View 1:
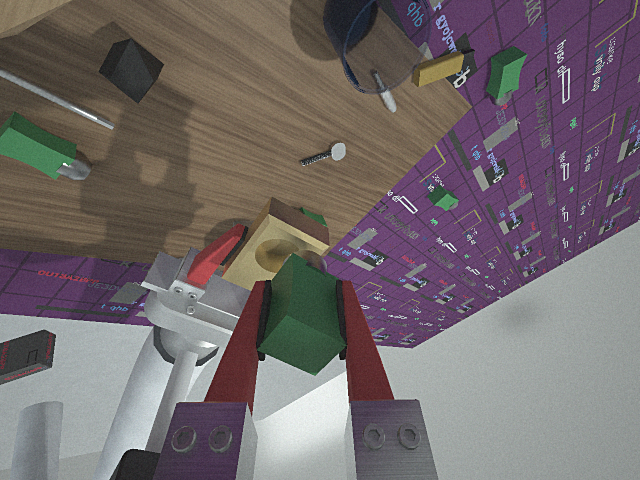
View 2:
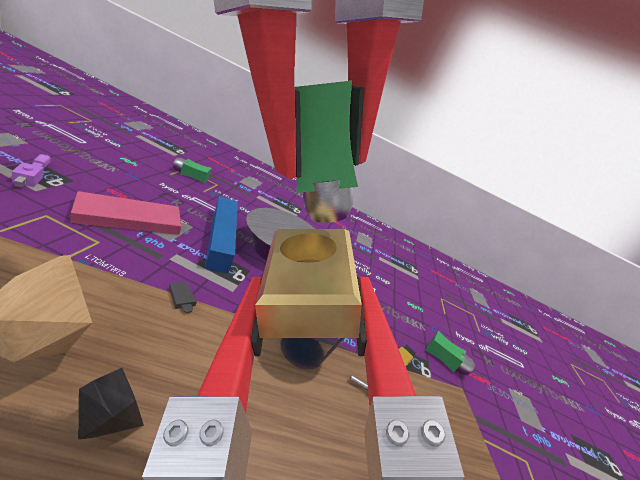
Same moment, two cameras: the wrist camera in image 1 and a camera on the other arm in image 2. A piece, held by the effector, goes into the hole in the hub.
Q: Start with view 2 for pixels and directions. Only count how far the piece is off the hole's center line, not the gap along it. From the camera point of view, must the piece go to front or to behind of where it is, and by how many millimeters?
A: To front, 9.9 mm
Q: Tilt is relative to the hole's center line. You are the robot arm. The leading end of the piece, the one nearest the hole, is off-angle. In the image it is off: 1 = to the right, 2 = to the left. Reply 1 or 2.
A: 1
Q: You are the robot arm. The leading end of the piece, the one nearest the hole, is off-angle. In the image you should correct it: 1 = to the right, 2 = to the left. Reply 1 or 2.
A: 2
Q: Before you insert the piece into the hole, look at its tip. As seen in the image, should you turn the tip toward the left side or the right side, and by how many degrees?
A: The left side, 6 degrees
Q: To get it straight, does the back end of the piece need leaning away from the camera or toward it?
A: Toward the camera
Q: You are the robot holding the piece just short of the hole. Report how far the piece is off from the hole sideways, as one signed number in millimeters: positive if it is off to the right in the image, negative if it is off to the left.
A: +8.2 mm
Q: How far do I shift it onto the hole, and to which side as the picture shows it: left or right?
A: 8.2 mm to the left
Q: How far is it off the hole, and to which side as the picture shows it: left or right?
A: 8.2 mm to the right
